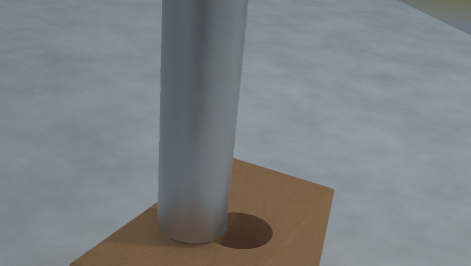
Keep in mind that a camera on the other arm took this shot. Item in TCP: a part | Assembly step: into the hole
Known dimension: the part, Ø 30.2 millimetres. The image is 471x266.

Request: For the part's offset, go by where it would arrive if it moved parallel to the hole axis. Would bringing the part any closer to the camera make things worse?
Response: Yes
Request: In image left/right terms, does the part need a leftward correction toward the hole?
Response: No
